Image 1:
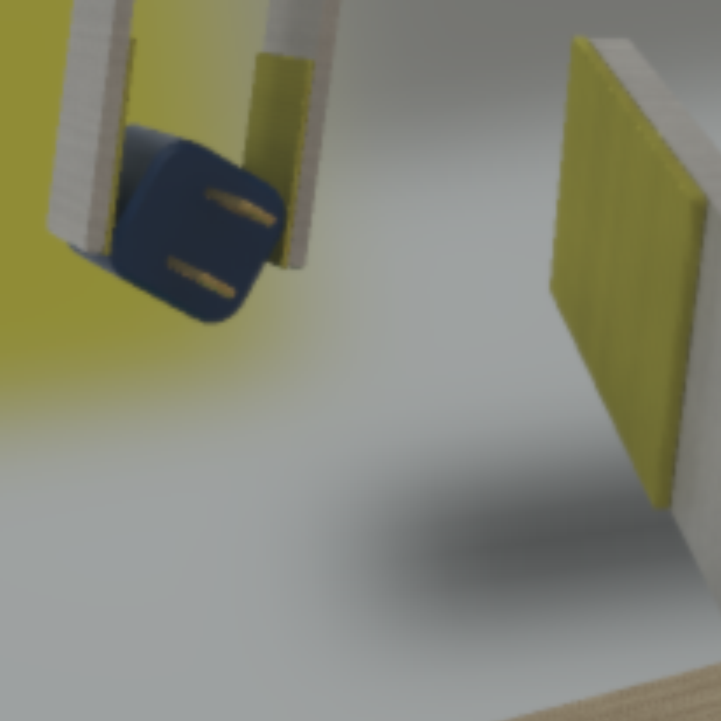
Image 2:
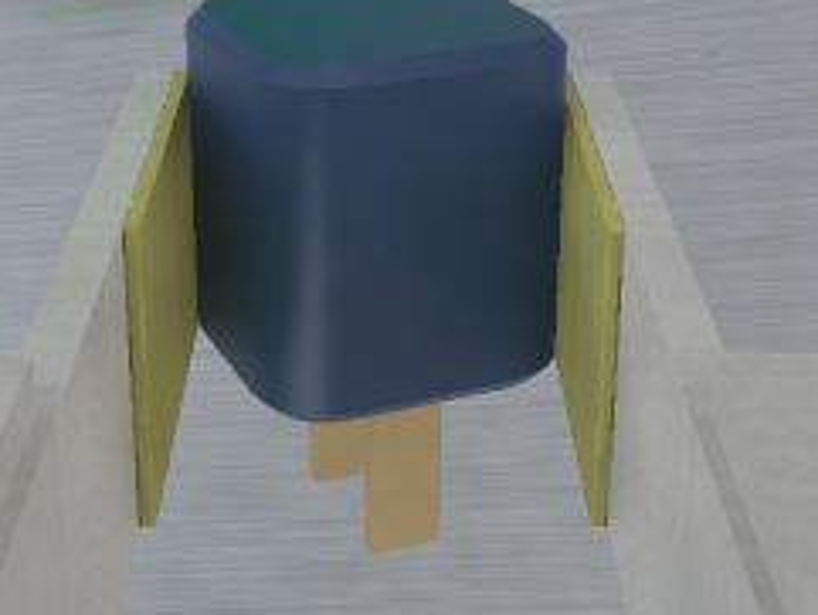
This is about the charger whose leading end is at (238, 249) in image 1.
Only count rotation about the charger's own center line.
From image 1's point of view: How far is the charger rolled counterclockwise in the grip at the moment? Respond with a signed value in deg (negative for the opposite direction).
-23
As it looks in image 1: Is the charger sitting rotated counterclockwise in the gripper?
No
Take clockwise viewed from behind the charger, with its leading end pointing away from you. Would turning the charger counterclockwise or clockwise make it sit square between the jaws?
Clockwise
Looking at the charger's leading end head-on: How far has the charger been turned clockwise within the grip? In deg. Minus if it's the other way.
23
